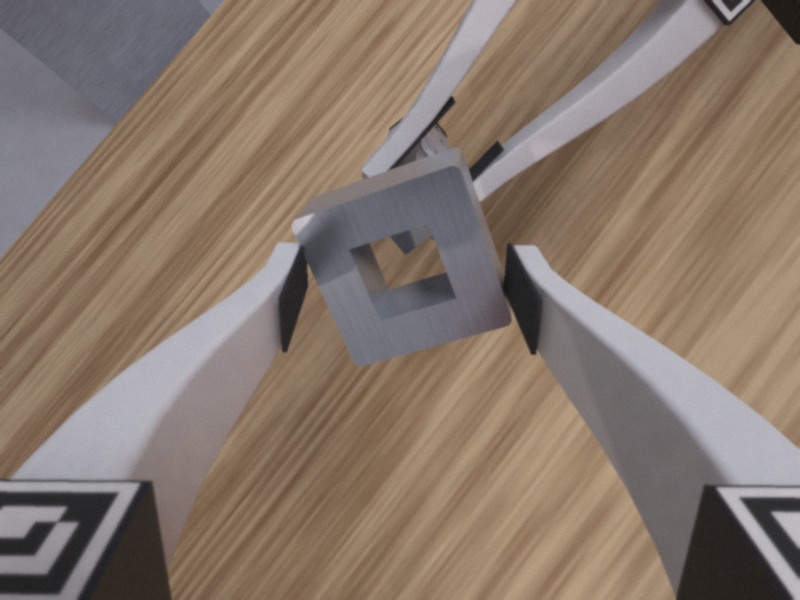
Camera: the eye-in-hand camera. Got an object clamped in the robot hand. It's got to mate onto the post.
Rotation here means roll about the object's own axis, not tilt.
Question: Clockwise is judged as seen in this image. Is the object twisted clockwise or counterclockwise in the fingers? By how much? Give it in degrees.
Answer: Counterclockwise, 22°
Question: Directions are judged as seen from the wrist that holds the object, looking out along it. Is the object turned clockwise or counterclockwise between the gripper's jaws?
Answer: Counterclockwise
